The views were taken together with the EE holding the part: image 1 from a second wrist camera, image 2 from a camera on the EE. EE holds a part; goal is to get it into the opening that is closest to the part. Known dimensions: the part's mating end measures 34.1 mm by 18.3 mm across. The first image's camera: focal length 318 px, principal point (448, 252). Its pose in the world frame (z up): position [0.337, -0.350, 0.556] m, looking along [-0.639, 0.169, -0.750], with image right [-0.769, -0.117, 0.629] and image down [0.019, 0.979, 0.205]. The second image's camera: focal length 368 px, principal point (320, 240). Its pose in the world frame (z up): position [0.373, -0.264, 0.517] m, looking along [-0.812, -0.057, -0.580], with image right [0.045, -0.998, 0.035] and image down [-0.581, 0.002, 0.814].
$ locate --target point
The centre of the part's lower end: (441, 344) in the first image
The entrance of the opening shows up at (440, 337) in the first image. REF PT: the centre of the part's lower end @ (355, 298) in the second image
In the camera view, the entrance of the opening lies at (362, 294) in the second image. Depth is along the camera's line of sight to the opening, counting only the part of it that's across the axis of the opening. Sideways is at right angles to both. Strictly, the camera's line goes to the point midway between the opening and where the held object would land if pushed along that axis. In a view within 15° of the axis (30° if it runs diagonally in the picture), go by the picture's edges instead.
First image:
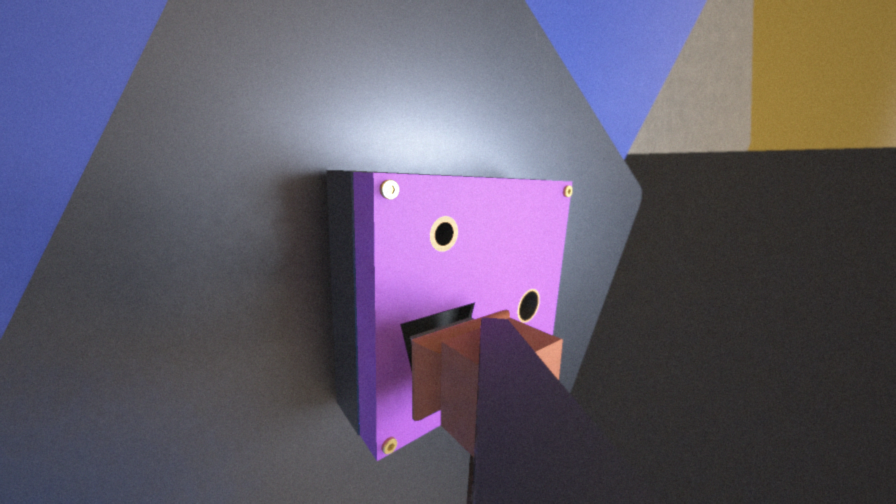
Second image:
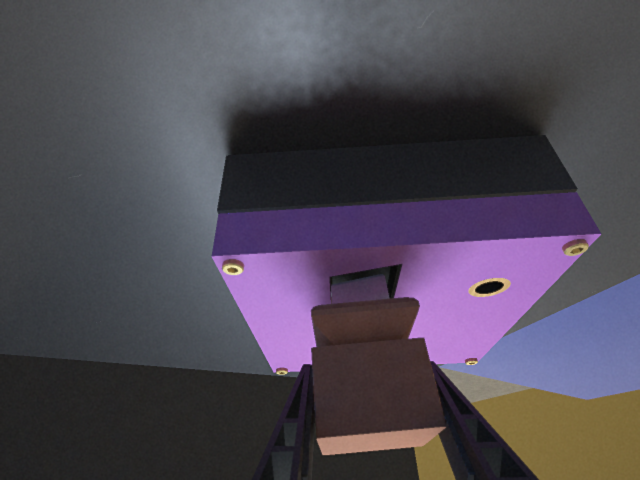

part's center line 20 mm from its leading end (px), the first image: (471, 363)
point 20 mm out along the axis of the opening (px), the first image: (470, 357)
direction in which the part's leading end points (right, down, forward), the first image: [-0.62, -0.17, 0.77]
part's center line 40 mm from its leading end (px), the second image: (372, 414)
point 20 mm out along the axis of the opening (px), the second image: (368, 346)
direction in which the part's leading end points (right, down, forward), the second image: [-0.07, -0.80, 0.59]
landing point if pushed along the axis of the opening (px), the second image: (355, 294)
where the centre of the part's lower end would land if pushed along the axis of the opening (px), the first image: (439, 343)
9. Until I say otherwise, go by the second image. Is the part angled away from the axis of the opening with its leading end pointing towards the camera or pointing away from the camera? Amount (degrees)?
away, 0.7 degrees
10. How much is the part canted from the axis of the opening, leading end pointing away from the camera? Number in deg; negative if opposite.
0.7
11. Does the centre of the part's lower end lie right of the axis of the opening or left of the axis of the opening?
left
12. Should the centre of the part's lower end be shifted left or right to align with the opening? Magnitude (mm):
right, 2.8 mm
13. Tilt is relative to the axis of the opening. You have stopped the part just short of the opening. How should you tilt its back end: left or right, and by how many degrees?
Left, 2.3°
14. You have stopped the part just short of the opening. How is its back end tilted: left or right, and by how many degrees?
Right, 2.3°
